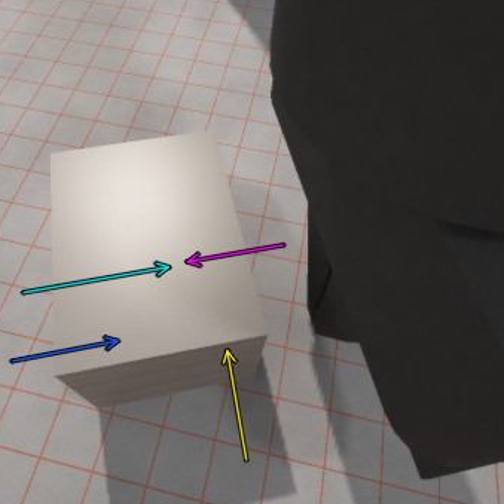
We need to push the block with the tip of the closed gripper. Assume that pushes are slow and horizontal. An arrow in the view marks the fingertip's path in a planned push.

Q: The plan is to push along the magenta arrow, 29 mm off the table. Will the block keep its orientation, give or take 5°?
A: Yes
